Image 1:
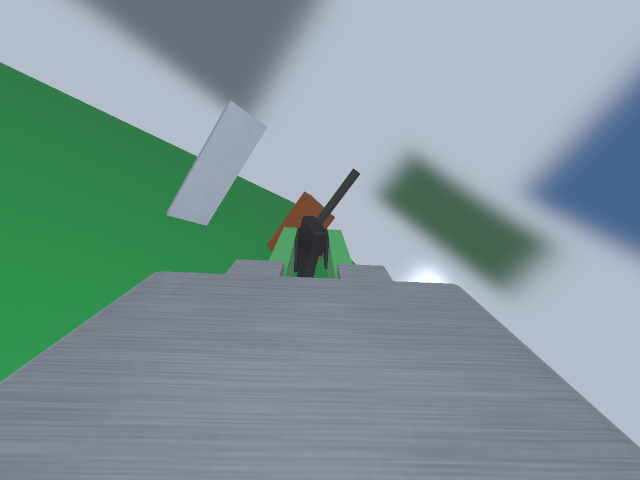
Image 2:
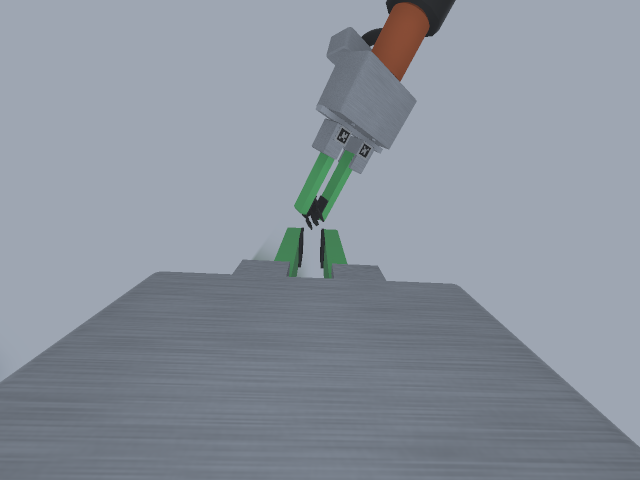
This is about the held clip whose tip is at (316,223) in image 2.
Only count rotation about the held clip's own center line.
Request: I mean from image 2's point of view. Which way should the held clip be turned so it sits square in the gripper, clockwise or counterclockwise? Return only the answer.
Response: Counterclockwise
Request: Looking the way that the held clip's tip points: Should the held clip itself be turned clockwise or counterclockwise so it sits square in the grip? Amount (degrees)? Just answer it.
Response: Clockwise, 23.4°
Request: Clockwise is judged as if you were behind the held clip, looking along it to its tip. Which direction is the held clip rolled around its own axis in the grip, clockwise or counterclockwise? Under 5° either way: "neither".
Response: Counterclockwise
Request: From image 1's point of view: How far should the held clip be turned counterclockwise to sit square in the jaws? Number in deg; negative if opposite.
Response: -23.4
